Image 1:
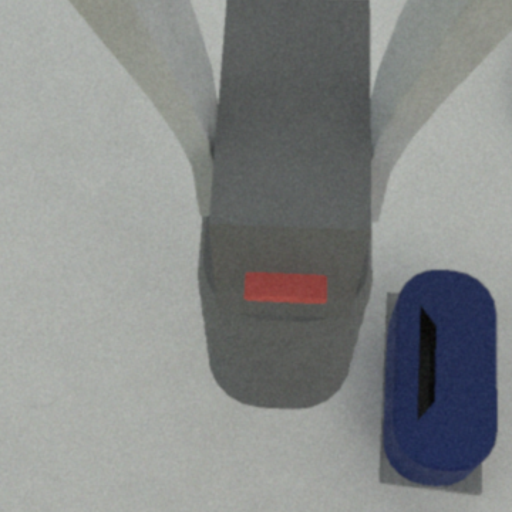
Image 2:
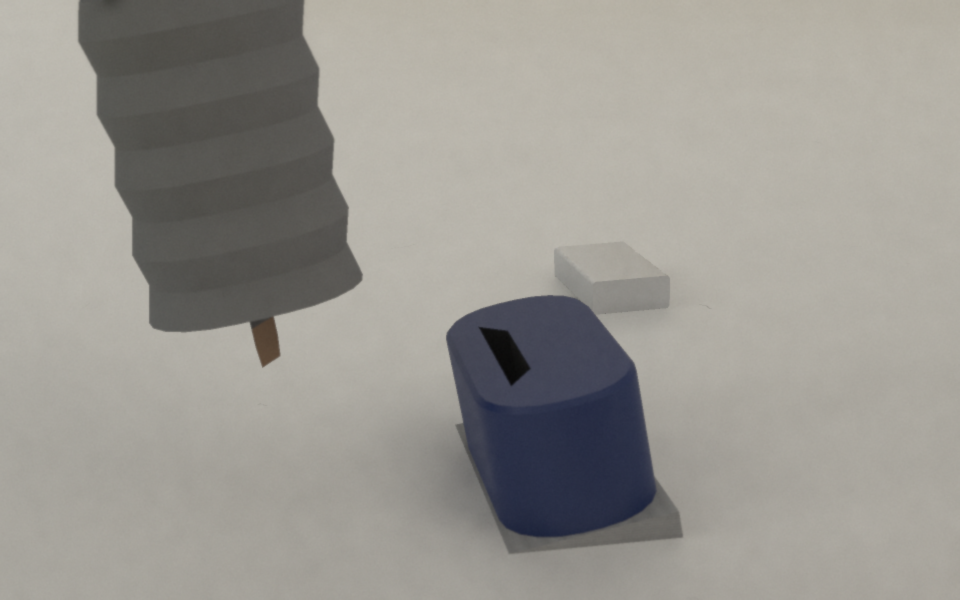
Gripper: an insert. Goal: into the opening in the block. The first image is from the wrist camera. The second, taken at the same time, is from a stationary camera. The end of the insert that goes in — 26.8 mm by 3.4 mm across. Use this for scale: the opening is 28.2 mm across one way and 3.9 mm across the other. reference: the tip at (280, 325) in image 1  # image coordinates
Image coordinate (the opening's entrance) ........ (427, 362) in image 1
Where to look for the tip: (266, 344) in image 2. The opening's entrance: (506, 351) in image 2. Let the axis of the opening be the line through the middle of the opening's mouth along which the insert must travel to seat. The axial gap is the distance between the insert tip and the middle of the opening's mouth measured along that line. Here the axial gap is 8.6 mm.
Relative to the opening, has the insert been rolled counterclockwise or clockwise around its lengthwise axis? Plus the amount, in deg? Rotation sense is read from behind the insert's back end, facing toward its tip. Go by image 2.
Counterclockwise, 3 degrees
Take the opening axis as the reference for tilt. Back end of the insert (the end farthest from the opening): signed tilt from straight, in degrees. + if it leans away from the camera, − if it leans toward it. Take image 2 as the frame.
2°
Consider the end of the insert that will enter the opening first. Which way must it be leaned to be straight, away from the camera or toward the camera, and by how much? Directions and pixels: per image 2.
Away from the camera, 2°
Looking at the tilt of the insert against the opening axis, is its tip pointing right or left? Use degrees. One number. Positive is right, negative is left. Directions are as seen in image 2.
-1
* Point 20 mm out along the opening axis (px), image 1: (442, 333)
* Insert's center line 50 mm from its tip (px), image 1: (286, 218)
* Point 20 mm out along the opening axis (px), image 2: (481, 223)
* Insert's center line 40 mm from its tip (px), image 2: (204, 73)
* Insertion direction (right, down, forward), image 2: [0.18, 0.93, 0.31]
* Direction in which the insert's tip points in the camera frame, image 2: [0.18, 0.95, 0.27]
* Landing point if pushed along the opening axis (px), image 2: (280, 398)
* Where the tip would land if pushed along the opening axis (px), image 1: (279, 337)
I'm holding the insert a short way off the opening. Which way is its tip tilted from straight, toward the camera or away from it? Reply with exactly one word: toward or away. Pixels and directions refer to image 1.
toward
